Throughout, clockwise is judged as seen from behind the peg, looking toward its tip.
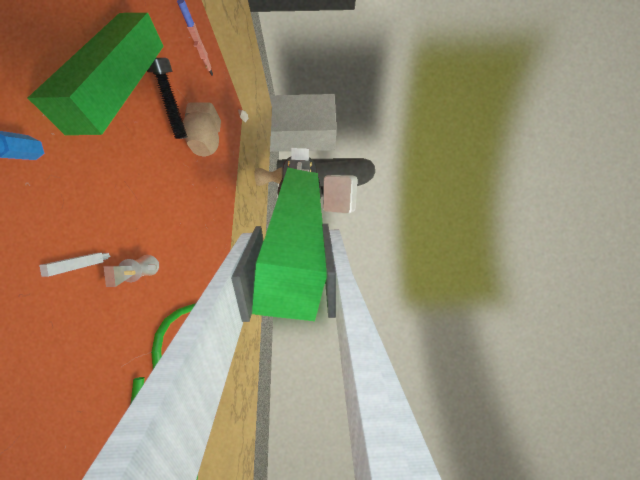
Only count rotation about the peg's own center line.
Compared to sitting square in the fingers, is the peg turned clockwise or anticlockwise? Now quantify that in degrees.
clockwise, 13°
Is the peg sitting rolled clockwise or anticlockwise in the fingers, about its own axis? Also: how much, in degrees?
clockwise, 13°
